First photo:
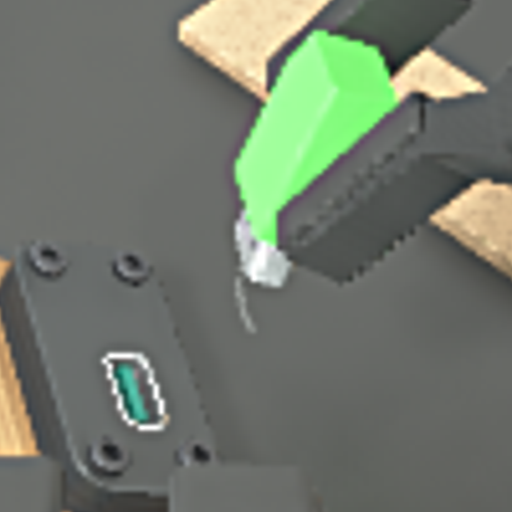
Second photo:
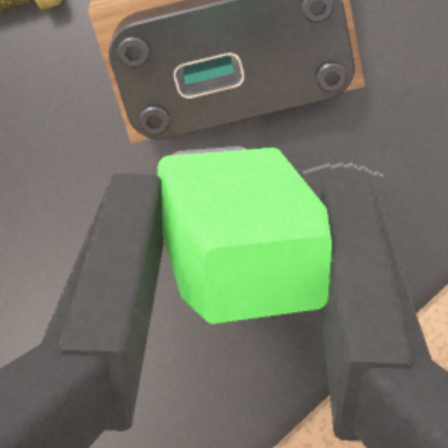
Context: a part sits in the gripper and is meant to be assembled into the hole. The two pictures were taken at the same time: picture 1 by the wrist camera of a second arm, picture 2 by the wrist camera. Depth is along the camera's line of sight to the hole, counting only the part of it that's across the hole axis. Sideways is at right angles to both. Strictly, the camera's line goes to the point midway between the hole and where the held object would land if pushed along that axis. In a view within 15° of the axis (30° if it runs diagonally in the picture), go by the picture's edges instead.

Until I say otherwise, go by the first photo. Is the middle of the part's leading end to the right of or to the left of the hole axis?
Right

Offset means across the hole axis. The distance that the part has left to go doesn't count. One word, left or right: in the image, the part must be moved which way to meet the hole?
left

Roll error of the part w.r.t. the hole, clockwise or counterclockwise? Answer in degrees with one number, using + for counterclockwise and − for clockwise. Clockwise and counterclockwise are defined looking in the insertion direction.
-15.0

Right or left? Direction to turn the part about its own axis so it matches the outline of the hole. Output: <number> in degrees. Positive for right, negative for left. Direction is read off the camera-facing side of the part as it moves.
15.0

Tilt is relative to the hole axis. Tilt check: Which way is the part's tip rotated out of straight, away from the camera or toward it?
The tip is rotated 7.6° toward the camera.

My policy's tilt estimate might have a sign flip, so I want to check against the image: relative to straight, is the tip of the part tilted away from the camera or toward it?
The tip is tilted toward the camera.

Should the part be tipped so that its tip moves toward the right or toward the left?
Its tip should move toward the left.
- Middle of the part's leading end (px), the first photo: (259, 257)
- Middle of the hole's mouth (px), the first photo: (135, 389)
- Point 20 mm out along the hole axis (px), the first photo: (192, 310)
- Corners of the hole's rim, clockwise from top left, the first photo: (105, 354), (142, 356), (166, 425), (127, 424)
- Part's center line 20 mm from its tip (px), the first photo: (315, 147)
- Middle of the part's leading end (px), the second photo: (208, 166)
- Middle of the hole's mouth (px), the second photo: (209, 75)
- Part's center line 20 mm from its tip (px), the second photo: (239, 224)
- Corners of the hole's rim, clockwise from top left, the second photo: (173, 68), (236, 52), (244, 83), (181, 98)
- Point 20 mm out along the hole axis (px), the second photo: (212, 112)
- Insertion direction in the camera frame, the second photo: [-0.06, -0.35, 0.94]
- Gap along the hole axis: 35 mm
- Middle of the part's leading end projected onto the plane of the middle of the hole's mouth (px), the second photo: (204, 91)
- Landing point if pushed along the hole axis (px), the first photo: (155, 399)

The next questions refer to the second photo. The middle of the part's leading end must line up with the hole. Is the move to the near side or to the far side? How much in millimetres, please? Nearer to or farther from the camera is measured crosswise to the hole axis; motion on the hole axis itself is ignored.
Near side, 3 mm
